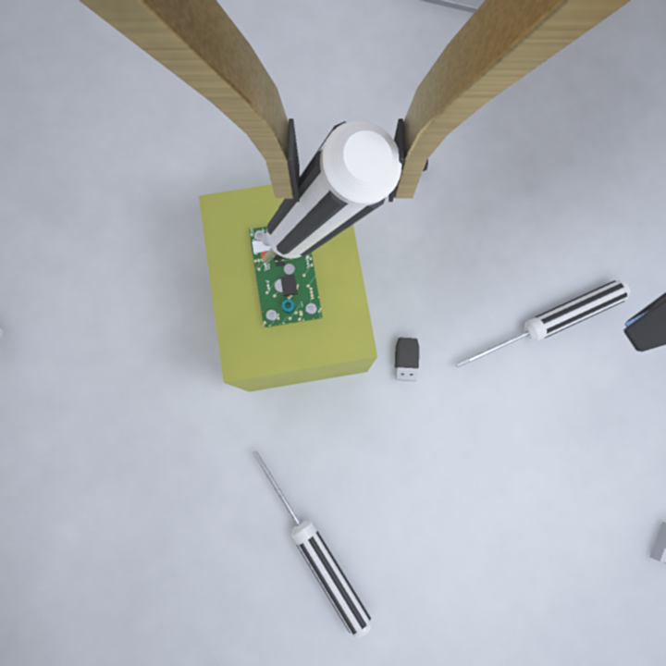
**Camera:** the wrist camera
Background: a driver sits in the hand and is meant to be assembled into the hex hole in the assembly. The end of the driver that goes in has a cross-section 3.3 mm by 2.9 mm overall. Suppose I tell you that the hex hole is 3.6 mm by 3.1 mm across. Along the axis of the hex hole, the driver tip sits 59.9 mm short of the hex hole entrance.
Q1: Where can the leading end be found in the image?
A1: (265, 259)
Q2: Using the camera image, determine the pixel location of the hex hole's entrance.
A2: (287, 305)
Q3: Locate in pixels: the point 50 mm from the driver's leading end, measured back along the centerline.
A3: (285, 239)
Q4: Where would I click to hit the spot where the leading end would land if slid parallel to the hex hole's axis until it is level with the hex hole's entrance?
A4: (279, 293)
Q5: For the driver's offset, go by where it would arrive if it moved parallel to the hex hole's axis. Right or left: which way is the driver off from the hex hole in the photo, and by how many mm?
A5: Left, 4.6 mm
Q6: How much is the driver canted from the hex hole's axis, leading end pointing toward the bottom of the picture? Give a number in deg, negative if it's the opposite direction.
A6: -9
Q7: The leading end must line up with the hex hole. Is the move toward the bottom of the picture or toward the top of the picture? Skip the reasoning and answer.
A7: down
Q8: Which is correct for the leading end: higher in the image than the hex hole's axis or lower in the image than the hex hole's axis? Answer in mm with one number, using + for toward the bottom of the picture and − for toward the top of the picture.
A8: -6.3
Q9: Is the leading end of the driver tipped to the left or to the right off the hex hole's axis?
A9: left
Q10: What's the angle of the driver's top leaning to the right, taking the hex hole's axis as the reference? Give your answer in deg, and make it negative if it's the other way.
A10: 15
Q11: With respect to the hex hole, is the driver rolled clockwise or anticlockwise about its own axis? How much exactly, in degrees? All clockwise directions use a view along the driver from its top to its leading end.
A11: Hard to tell from this view: somewhere between 8 degrees clockwise and 32 degrees anticlockwise. A closer look or another angle would help.
